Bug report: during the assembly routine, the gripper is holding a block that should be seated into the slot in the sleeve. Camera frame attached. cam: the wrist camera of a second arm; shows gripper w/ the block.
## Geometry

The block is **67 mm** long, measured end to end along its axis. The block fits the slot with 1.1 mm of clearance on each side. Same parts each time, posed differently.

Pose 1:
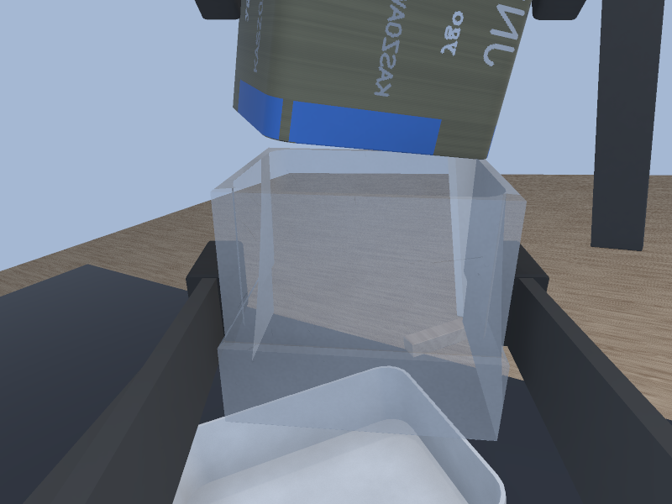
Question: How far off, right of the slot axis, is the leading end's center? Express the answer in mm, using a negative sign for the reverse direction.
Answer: -4
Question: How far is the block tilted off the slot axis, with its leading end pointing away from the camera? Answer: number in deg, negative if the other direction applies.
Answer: 0.0
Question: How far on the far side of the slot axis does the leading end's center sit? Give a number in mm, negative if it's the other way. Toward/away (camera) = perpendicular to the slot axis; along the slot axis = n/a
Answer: 7
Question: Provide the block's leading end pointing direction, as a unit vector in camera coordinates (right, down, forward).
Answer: [-0.16, 0.91, 0.38]
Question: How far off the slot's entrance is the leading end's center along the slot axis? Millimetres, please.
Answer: 8 mm

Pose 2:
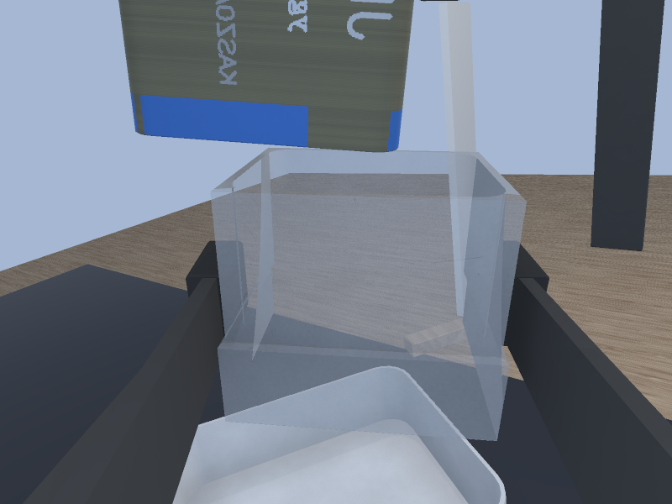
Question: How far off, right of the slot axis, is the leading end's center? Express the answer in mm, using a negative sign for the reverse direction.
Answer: -20
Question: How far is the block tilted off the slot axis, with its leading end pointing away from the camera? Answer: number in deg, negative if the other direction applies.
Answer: 2.7
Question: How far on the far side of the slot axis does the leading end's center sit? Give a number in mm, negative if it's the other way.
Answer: 3
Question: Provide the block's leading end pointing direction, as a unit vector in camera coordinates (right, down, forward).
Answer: [-0.05, 0.91, 0.42]
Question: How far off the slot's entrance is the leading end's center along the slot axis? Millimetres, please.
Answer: 10 mm

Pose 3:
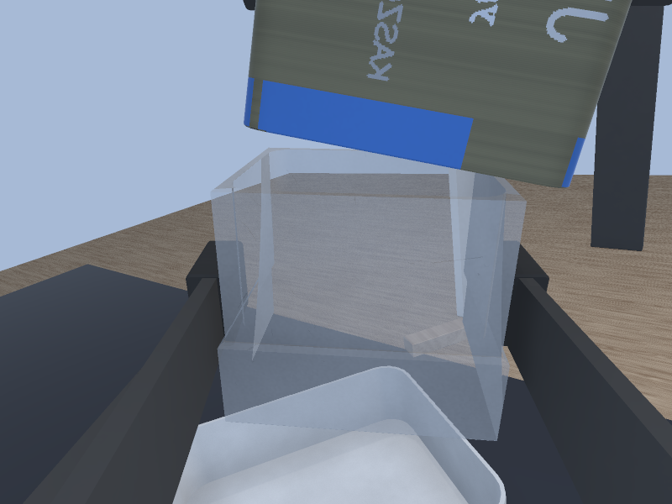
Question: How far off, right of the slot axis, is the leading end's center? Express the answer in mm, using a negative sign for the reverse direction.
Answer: 7
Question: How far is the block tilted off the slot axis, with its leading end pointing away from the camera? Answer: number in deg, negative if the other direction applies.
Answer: -3.9
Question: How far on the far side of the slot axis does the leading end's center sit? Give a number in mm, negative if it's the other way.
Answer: -16
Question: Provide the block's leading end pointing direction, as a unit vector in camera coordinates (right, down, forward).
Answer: [-0.17, 0.93, 0.33]
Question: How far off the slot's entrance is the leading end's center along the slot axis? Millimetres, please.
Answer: 8 mm

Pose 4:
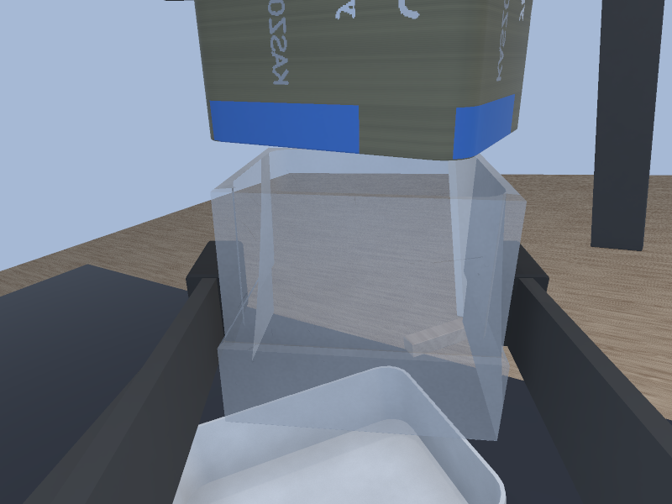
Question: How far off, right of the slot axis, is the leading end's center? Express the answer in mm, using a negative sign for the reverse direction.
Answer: 0
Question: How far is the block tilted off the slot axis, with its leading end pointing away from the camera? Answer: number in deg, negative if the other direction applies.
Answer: -0.1
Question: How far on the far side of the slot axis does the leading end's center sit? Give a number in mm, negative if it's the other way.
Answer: -10
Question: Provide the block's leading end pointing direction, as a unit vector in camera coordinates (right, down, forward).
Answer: [0.02, 0.93, 0.38]
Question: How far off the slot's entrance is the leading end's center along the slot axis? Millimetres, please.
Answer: 10 mm

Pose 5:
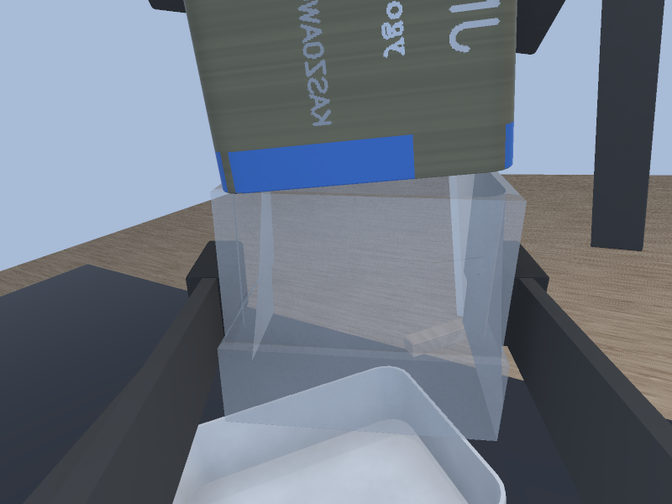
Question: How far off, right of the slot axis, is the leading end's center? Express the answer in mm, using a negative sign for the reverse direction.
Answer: -1
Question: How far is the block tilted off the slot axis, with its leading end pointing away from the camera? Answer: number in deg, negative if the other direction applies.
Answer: -0.2
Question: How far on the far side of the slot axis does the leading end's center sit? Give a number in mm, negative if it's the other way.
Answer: -8
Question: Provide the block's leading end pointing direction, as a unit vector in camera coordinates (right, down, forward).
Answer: [0.11, 0.92, 0.37]
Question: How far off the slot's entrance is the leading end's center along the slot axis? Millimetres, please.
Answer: 4 mm

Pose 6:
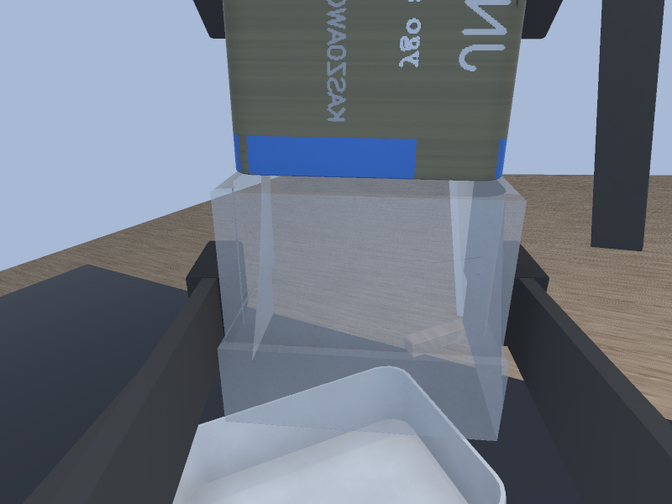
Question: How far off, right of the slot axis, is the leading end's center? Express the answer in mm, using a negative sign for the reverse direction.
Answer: 0
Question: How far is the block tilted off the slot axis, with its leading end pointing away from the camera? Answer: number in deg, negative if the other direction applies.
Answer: 0.0
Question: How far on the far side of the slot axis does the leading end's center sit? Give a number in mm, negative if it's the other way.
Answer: 0
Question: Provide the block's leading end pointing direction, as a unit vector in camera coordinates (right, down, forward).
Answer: [0.00, 0.93, 0.38]
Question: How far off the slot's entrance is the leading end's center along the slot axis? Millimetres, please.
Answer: 3 mm

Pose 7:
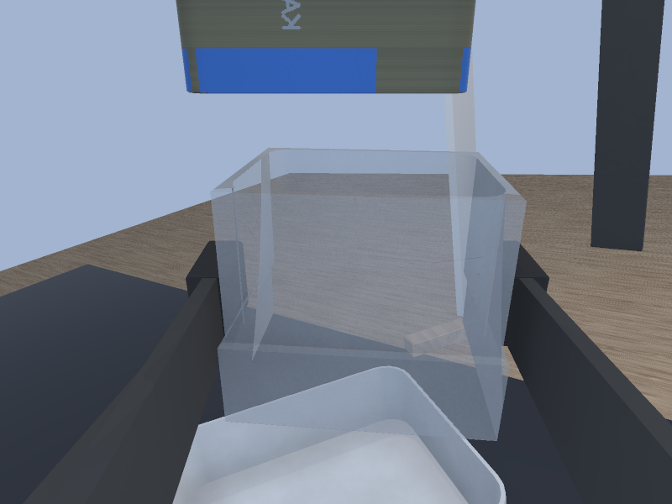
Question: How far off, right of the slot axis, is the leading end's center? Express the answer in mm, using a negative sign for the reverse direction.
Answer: -9
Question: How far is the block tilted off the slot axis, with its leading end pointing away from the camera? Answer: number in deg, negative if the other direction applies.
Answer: 0.4
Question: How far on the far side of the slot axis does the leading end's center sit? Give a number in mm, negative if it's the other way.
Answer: 1
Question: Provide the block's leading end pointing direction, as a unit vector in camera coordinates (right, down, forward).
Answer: [0.00, 0.92, 0.38]
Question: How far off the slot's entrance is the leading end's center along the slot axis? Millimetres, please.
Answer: 18 mm

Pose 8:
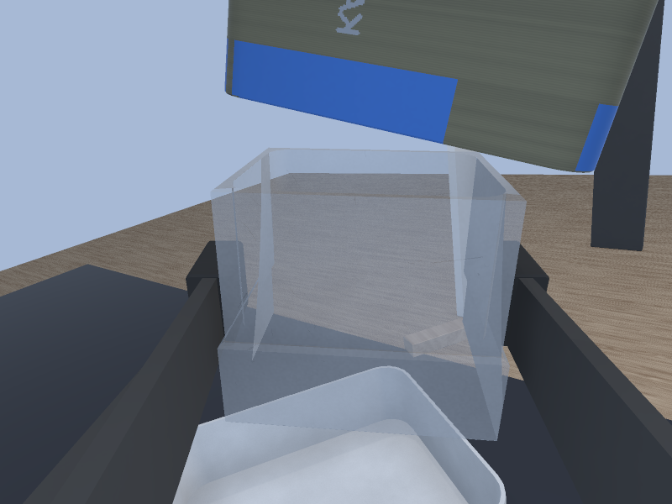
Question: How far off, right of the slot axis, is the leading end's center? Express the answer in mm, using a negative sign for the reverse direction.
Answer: 10
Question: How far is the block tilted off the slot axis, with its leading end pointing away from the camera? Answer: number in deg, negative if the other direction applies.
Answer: 0.8
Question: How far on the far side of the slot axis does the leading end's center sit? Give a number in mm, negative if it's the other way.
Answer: -27
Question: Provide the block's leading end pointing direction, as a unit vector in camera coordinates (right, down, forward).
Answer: [-0.15, 0.90, 0.40]
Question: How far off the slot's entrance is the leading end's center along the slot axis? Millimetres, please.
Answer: 15 mm
